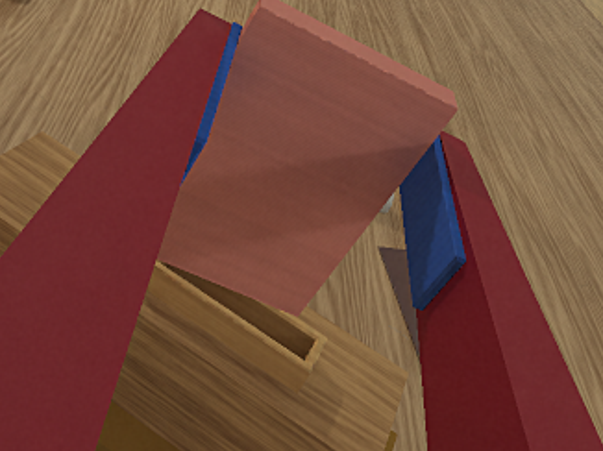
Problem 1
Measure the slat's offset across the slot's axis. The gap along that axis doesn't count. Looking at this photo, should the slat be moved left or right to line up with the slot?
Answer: It should be moved right.
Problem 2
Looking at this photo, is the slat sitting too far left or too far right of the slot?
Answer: It's sitting too far left.
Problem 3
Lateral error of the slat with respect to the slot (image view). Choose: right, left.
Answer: Left
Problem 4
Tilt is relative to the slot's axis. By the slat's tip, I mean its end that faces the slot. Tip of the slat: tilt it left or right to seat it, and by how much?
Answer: Right by 6°
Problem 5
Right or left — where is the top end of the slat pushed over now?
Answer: It is pushed over to the right.
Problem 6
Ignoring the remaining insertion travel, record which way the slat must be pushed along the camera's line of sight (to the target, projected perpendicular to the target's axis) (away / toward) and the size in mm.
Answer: Away, 12.6 mm
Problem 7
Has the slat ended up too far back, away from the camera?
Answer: No
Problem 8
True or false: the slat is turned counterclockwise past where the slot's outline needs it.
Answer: True
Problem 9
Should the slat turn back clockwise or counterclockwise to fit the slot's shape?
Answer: clockwise
